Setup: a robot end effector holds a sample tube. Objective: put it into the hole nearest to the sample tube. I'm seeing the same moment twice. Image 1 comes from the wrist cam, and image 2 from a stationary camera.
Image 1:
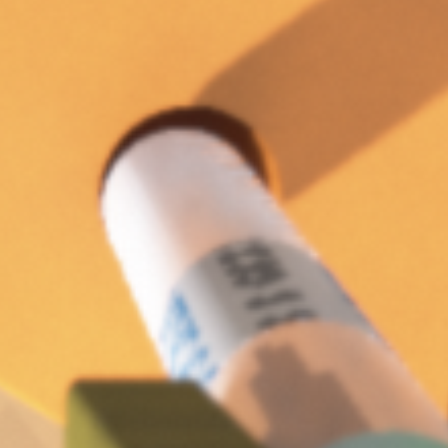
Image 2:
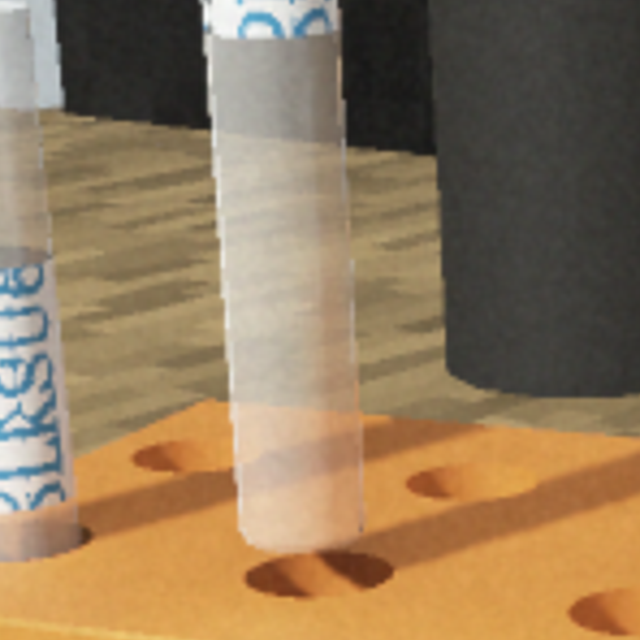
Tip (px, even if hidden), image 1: [179, 203]
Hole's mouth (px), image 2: [319, 574]
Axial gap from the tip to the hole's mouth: 4 mm
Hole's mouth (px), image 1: [190, 195]
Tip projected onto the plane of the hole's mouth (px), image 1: [174, 195]
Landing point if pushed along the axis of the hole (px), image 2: [306, 575]
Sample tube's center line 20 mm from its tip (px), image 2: [290, 331]
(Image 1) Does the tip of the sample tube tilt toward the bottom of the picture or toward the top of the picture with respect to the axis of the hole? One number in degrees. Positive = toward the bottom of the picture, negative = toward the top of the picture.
0
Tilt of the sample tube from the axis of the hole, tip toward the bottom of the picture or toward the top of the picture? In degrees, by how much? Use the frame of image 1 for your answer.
0 degrees
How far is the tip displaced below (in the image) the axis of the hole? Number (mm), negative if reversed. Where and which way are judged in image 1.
0
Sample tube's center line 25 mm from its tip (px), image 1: [215, 264]
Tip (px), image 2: [303, 536]
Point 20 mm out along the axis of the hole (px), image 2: [305, 371]
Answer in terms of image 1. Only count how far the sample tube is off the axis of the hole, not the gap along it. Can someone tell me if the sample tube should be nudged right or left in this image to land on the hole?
It should be nudged right.
